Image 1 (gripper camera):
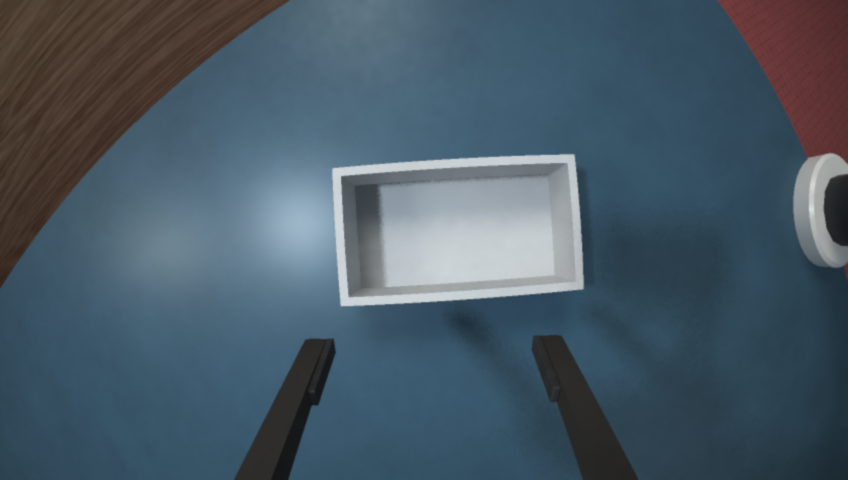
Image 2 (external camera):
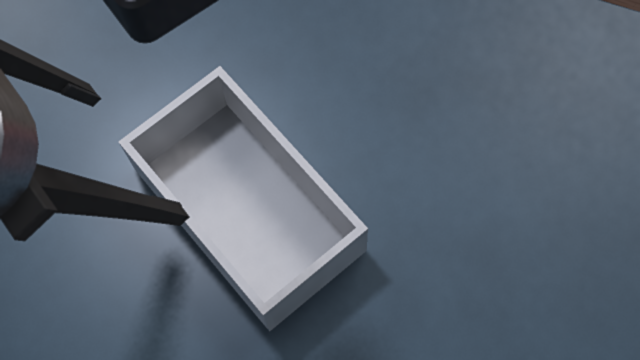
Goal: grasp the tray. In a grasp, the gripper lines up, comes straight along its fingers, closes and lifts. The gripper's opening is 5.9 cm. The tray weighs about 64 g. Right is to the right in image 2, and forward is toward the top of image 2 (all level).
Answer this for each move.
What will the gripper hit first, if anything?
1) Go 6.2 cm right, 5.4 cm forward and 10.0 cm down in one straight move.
The tray
